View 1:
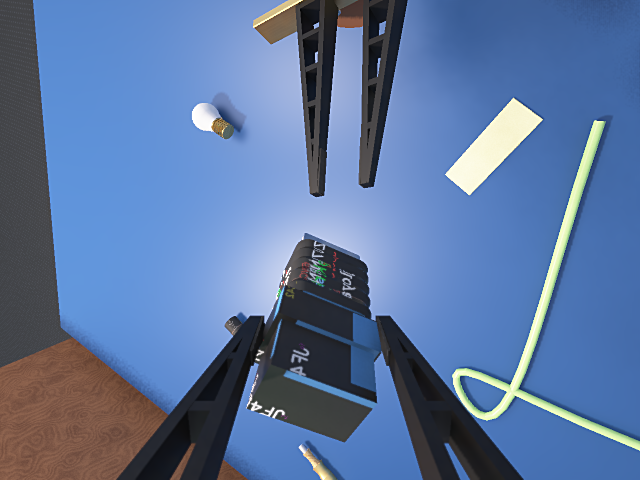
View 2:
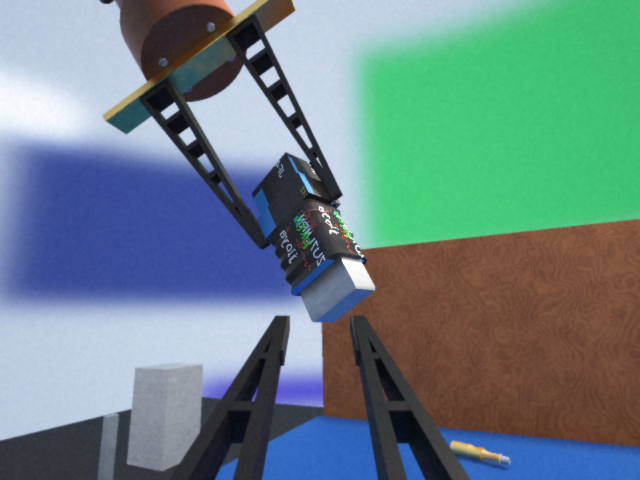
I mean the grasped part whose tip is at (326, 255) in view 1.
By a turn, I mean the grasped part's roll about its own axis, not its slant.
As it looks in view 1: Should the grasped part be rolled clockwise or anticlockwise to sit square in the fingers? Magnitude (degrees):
Anticlockwise, 24°

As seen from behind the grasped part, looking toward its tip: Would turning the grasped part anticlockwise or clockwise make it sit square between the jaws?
Anticlockwise

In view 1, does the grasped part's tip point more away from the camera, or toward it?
Away

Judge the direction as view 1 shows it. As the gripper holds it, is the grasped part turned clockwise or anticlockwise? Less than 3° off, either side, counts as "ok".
Clockwise
